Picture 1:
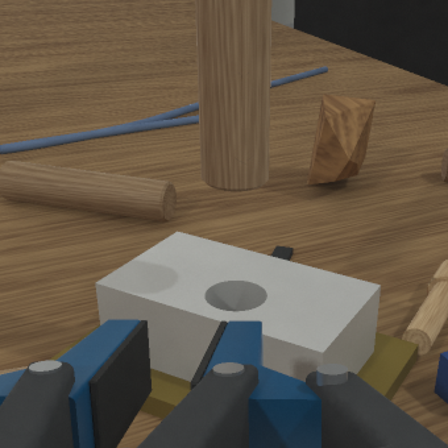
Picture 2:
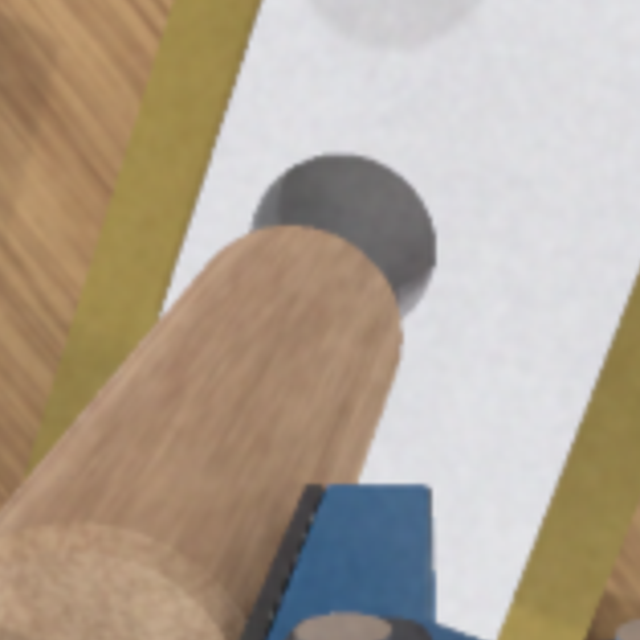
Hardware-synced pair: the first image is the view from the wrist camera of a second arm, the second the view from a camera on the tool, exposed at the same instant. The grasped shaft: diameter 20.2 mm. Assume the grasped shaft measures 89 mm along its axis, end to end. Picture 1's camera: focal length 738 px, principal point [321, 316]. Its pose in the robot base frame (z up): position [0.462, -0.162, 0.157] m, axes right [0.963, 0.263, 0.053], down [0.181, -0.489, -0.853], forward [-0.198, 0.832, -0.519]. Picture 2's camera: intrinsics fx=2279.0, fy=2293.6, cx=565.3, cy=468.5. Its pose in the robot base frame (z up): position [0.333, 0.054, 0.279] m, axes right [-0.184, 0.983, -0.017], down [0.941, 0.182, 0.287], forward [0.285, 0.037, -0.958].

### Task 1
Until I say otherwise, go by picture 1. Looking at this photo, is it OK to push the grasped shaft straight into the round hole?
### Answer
Yes. It's lined up and straight, so guide it straight in.
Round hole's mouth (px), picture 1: [236, 295]
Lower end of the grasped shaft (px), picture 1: [235, 180]
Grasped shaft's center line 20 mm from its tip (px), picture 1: [234, 114]
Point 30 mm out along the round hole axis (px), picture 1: [235, 210]
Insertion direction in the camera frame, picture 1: [-0.05, 0.85, 0.52]
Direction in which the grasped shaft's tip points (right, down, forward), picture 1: [-0.05, 0.85, 0.52]
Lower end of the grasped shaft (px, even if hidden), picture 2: [294, 332]
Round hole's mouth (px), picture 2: [342, 247]
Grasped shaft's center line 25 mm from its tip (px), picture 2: [254, 403]
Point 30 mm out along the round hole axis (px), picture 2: [307, 308]
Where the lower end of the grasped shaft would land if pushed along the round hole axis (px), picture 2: [342, 247]
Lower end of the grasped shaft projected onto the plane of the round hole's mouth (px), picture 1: [236, 295]
